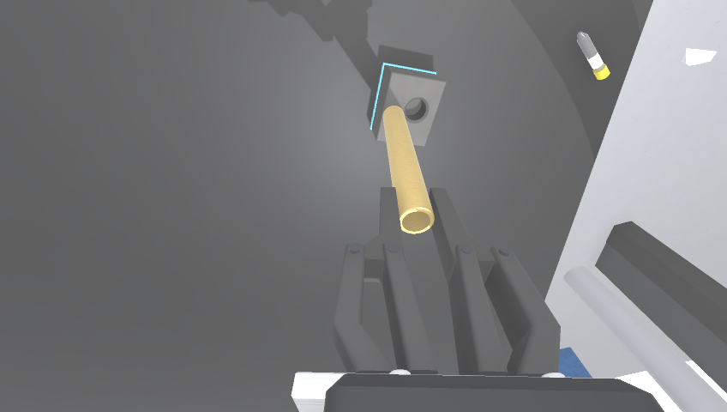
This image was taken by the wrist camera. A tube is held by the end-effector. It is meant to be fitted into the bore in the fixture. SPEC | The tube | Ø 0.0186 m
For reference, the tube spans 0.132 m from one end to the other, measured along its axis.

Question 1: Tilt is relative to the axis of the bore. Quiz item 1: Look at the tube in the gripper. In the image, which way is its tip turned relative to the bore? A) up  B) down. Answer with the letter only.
A
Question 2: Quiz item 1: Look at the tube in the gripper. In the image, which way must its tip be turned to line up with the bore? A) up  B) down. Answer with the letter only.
B
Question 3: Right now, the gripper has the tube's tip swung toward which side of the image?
Right
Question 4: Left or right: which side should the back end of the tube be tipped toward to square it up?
Right
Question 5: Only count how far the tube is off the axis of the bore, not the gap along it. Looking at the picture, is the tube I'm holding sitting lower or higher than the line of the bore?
lower
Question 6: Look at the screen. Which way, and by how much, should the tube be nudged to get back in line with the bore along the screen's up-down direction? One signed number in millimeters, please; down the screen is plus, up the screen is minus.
-2.7 mm
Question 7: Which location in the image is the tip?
(393, 116)
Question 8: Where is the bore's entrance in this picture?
(416, 110)
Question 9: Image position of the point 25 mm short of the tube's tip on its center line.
(396, 128)
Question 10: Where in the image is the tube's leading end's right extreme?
(403, 116)
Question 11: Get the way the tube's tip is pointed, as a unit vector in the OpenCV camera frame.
[0.00, -0.66, 0.75]
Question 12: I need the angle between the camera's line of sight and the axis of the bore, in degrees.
25
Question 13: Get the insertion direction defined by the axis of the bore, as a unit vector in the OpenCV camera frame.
[-0.12, -0.61, 0.78]
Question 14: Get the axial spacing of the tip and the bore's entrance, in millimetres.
3.6
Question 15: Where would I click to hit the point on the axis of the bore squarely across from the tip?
(417, 112)
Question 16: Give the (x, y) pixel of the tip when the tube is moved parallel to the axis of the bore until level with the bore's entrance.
(392, 114)
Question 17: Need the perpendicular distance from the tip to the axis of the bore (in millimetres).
21.7
